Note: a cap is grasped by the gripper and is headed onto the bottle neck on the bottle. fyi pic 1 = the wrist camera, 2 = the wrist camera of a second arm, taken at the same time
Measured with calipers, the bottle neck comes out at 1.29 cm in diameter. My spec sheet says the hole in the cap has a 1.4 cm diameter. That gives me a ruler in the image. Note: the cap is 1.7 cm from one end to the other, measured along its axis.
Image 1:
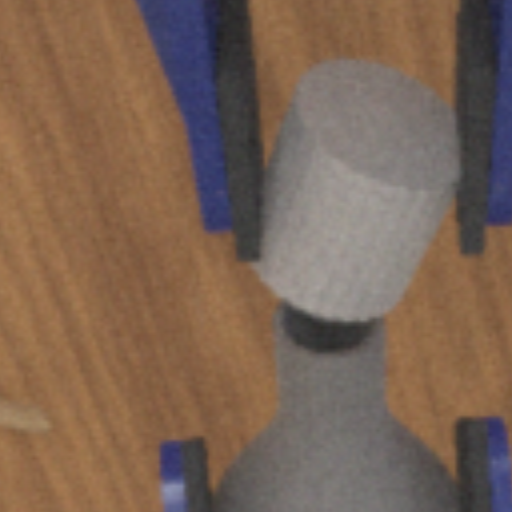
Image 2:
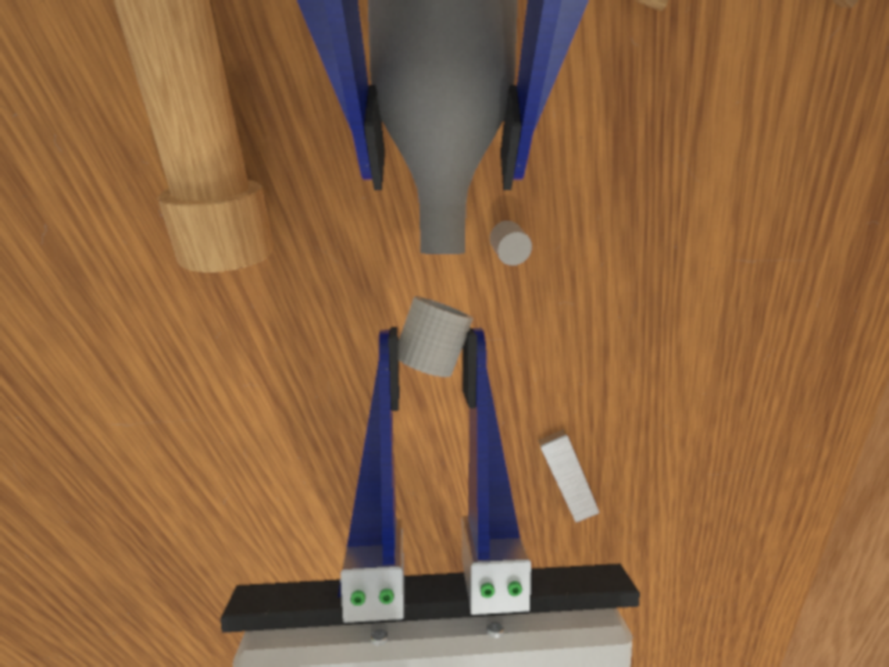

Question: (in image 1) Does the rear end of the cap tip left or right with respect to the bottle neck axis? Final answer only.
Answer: right
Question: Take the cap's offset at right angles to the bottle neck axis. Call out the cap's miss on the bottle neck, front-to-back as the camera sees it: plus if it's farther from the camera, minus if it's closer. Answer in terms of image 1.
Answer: -5.7 mm
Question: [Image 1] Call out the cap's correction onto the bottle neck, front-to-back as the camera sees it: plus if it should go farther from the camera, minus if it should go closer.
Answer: +5.7 mm
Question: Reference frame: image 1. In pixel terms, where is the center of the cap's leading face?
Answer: (325, 257)
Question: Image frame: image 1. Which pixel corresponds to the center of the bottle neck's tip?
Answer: (328, 318)
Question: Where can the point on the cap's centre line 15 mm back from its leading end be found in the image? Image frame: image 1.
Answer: (376, 142)
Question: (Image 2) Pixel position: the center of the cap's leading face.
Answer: (443, 307)
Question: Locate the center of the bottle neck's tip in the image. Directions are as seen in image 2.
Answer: (442, 253)
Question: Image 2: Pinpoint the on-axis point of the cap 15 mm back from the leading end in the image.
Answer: (425, 356)
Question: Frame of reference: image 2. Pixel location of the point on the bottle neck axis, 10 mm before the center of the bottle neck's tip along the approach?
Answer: (442, 288)
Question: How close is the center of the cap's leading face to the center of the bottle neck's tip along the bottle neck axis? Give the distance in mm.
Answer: 14.6 mm
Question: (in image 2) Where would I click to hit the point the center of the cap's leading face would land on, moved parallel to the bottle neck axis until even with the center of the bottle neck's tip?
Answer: (443, 254)
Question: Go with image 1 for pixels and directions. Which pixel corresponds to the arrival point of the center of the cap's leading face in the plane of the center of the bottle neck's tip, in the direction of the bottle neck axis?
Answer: (329, 356)
